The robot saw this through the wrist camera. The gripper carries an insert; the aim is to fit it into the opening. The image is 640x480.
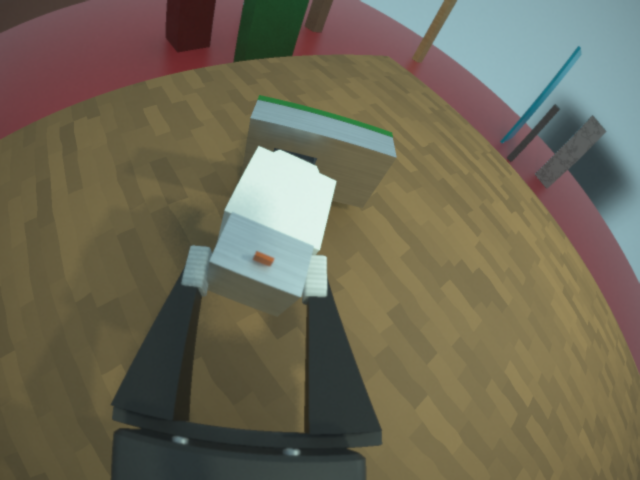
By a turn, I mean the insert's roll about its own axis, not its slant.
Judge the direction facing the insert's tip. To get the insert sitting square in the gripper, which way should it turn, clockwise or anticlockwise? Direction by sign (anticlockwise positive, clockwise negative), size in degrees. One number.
-16

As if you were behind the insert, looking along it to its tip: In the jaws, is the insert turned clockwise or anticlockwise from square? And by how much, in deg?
clockwise, 16°
